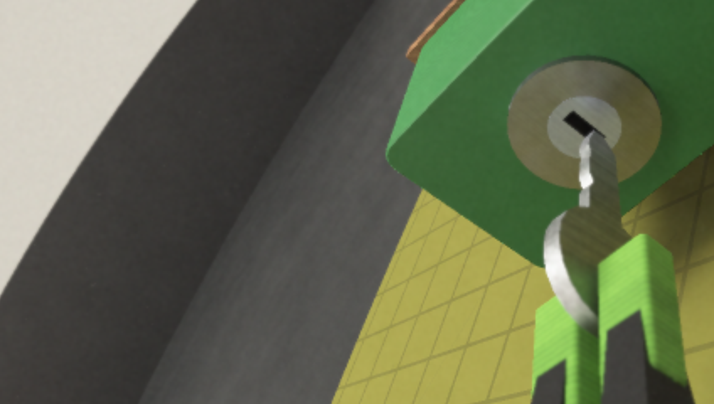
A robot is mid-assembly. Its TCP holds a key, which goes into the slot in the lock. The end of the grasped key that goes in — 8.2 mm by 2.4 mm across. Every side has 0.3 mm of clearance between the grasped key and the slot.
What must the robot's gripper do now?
Swing the key's back end 9 degrees toward the camera, pivoting on its tip. Move the key 0.0018 m left and 0.0018 m away from the camera. Then push it straight in.
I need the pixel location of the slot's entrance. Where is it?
(584, 128)
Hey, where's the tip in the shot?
(594, 137)
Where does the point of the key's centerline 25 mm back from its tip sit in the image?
(601, 242)
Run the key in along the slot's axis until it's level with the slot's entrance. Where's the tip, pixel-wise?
(594, 119)
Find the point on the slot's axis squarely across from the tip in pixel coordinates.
(584, 145)
